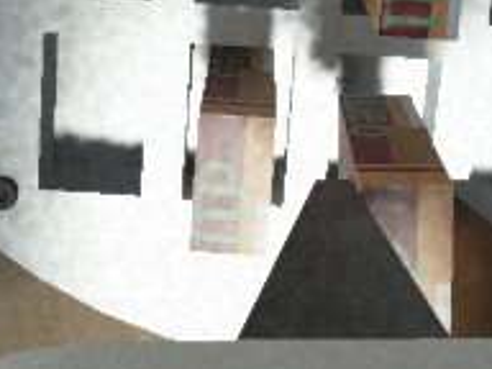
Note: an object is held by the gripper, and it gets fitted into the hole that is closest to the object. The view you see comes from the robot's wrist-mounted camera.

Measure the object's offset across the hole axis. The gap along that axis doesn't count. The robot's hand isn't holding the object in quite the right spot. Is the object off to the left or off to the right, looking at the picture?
It's off to the left.

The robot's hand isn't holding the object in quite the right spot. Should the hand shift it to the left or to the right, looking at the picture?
It should shift it to the right.

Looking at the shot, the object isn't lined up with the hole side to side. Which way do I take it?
Right

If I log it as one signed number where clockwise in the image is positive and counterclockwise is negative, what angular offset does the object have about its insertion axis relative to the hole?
-5°

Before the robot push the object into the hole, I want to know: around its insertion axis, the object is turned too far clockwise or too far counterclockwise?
Too far counterclockwise

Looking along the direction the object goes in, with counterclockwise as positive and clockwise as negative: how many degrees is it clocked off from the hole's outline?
5°

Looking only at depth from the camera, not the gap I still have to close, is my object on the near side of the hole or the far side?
It's on the near side.

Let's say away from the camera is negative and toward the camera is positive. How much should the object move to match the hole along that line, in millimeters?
-1.0 mm
